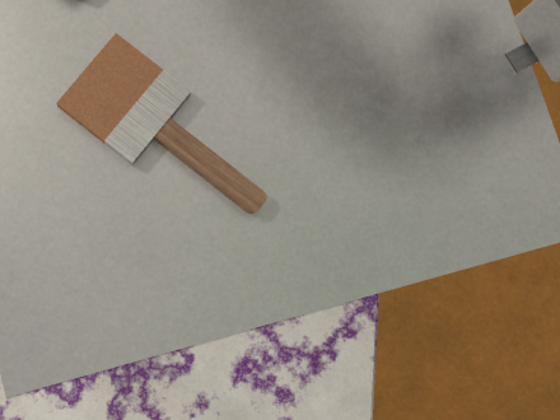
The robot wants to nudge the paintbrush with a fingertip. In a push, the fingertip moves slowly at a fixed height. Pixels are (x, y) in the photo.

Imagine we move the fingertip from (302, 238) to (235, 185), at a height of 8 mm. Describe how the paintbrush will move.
It slides along with almost no turn.
